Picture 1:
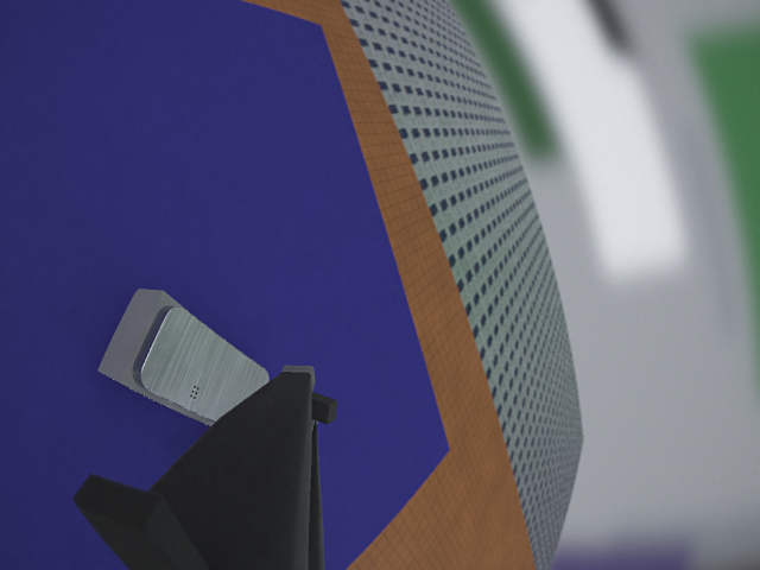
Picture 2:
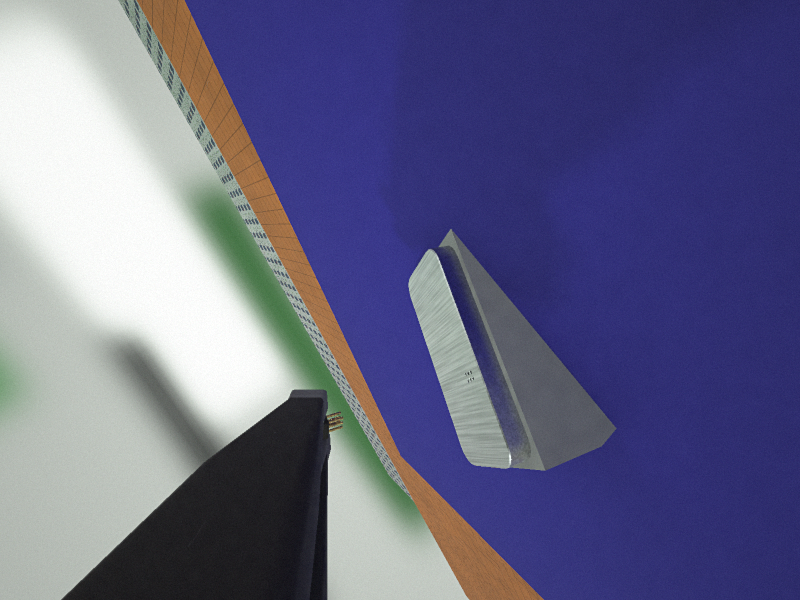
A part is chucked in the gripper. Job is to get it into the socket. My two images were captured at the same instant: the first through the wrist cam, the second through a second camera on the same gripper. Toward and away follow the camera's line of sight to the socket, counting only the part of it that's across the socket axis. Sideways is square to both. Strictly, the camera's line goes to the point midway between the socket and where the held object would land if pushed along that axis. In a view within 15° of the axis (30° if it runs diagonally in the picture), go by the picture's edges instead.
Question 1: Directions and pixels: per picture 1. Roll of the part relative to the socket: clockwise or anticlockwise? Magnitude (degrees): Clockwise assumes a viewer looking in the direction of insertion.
35.0° anticlockwise
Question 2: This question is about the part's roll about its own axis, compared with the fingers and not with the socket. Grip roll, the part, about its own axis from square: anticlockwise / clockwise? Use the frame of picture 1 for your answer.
Clockwise
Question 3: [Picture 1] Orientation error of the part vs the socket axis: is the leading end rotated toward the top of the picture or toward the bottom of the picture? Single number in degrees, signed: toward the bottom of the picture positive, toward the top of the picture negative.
-8.4
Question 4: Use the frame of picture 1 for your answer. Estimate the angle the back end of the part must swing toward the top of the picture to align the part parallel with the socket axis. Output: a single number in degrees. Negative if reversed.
8.4
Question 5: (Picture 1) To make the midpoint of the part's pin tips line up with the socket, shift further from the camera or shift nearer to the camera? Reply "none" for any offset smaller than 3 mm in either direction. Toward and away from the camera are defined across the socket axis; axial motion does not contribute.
none
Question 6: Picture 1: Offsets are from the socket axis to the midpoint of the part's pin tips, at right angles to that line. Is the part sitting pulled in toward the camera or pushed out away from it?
Pushed out away from the camera, 1.3 mm.
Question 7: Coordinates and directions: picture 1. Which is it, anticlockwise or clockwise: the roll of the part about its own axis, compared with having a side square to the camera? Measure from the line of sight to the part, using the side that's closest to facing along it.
Anticlockwise
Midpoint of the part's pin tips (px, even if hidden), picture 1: [277, 390]
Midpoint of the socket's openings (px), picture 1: [194, 392]
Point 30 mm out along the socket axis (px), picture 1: [235, 406]
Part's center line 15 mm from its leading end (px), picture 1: [304, 401]
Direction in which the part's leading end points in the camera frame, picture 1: [-0.88, -0.15, 0.44]
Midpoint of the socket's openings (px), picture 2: [469, 376]
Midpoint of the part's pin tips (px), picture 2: [341, 419]
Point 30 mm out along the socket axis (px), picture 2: [397, 399]
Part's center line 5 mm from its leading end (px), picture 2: [328, 423]
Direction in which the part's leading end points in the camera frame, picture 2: [0.88, -0.15, 0.44]
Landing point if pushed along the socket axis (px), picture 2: [458, 382]
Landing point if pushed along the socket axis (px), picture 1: [202, 370]
